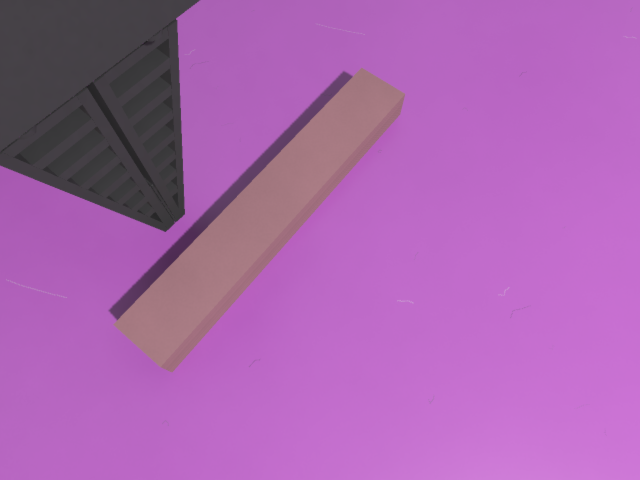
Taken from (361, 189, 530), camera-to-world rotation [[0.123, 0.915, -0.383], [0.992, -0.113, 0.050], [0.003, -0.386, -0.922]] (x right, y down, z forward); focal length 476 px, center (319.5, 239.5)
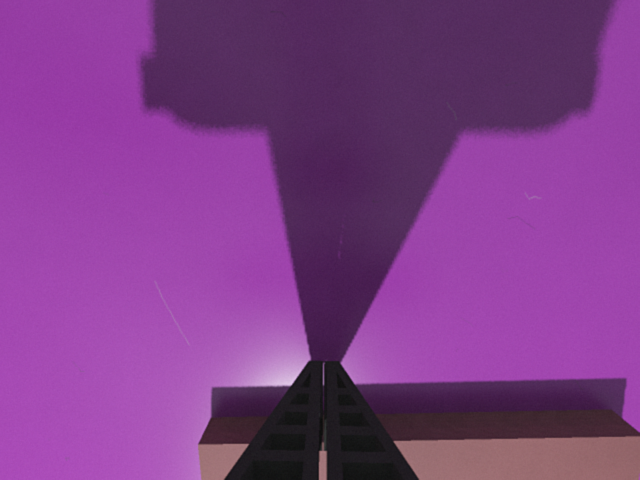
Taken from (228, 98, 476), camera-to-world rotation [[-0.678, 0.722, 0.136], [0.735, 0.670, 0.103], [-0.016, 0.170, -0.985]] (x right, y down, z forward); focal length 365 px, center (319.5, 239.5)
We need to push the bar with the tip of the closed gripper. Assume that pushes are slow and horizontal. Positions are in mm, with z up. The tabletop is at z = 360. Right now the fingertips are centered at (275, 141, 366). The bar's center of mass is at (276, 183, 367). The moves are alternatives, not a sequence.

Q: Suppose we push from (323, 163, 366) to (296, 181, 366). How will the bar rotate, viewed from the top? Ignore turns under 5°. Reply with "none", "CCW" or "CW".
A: none

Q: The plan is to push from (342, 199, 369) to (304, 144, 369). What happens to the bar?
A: It slides, and turns clockwise by about 20° (seen from above).

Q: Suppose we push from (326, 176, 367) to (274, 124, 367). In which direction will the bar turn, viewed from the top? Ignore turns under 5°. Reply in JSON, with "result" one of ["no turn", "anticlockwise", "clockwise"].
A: {"result": "clockwise"}

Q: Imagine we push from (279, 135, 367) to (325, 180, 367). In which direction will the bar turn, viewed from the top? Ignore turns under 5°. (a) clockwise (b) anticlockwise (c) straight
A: b

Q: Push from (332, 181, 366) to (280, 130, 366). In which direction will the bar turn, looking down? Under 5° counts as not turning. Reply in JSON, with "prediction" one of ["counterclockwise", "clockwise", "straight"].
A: {"prediction": "clockwise"}

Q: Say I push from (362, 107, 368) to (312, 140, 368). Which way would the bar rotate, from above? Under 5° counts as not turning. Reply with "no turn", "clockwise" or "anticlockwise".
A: no turn

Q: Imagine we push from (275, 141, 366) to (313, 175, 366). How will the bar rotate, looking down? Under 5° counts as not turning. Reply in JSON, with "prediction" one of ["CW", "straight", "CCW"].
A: {"prediction": "CCW"}

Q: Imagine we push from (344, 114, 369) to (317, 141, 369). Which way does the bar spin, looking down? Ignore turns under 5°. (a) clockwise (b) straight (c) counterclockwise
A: b

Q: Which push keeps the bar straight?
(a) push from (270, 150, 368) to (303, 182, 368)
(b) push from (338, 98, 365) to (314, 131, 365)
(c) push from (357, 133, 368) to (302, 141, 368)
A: (b)

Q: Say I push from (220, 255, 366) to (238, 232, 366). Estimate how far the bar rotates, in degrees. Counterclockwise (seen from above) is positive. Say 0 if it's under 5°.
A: 0

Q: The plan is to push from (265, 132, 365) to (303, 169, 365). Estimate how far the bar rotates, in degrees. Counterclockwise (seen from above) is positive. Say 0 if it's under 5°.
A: 20
